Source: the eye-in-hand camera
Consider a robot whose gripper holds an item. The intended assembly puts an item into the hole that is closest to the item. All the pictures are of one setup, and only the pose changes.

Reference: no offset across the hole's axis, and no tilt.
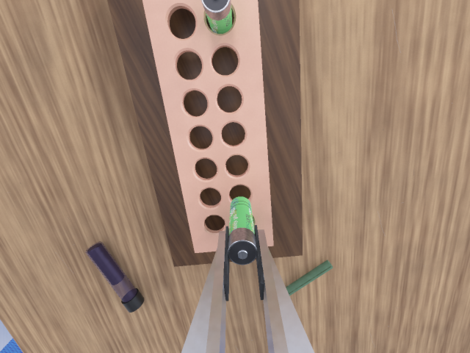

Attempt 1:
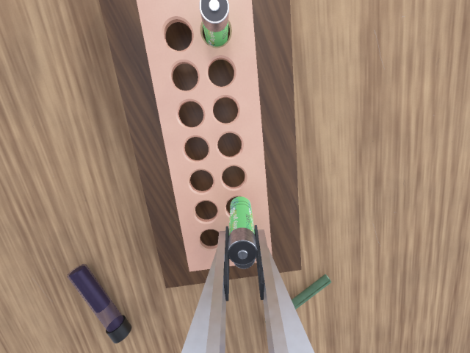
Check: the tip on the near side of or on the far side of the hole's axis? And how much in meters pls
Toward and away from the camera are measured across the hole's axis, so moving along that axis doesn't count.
0.0053 m to the near side

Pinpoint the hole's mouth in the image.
(237, 208)

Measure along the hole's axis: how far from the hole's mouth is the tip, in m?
0.0095 m

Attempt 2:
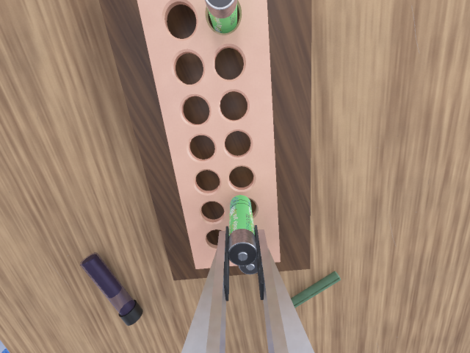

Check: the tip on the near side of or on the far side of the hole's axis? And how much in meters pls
0.0055 m to the near side

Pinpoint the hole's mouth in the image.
(244, 209)

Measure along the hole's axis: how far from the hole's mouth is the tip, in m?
0.0019 m

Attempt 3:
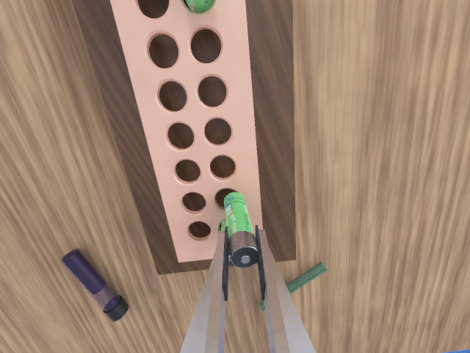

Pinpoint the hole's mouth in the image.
(227, 200)

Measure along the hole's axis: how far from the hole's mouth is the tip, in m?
0.0010 m
